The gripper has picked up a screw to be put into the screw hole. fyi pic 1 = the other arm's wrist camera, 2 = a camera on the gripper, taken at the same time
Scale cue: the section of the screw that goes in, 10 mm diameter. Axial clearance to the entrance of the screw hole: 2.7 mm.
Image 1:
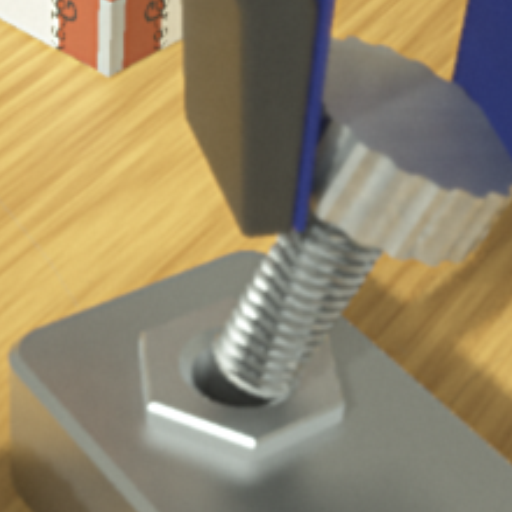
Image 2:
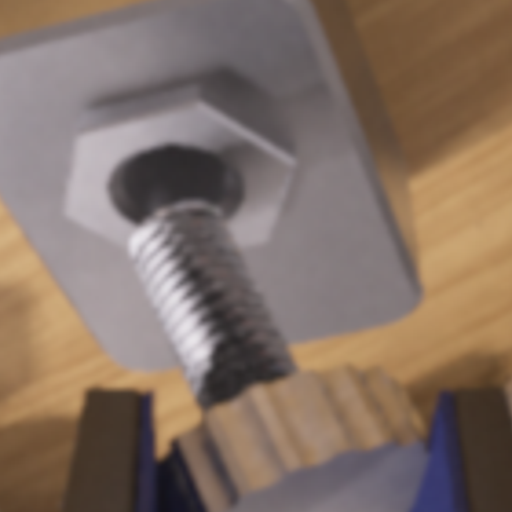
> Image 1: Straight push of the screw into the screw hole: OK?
Not yet. Swing the screw's tail end 21° to the left and 5° nearer to the camera, pivoting on its tip. Move the screw 1.2 mm to the left and 2.9 mm further from the camera. Then push it straight in.
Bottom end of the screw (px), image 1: (251, 365)
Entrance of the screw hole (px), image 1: (240, 365)
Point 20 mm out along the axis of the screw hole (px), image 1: (258, 215)
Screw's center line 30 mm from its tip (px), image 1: (396, 141)
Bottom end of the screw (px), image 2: (176, 233)
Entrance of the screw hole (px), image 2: (176, 191)
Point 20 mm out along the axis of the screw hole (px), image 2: (169, 358)
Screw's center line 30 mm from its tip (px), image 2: (297, 490)
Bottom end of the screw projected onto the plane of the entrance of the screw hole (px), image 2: (177, 212)
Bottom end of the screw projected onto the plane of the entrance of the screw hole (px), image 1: (249, 384)
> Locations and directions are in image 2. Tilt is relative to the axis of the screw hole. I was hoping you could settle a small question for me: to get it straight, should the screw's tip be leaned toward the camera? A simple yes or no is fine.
No
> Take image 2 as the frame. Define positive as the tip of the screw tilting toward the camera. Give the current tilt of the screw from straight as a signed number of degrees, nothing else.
3
